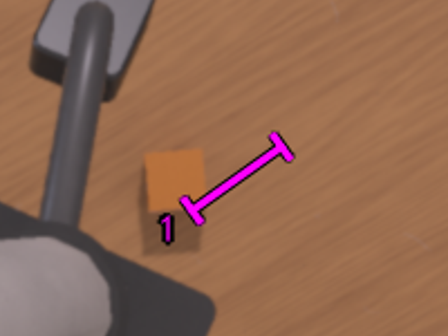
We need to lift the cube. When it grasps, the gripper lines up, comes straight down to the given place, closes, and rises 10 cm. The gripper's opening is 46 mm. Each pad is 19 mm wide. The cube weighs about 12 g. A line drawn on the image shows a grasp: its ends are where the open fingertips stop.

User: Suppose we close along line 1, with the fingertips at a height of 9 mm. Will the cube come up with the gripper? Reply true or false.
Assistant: false
